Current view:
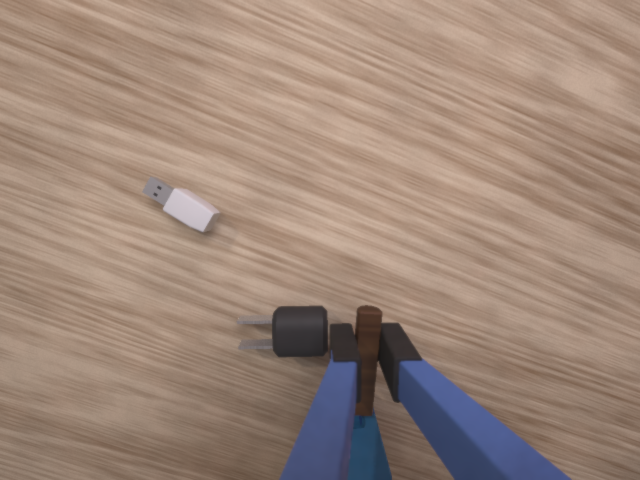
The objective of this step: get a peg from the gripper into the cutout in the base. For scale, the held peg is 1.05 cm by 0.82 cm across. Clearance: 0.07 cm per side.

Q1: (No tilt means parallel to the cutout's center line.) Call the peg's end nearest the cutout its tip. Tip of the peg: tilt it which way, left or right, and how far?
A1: 10° to the right
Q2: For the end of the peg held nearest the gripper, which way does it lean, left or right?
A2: right
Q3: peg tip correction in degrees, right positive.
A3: 10
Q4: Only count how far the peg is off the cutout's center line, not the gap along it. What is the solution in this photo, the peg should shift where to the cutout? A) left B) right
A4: A
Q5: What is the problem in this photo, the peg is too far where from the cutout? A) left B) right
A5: B
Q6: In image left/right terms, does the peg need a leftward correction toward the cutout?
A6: Yes
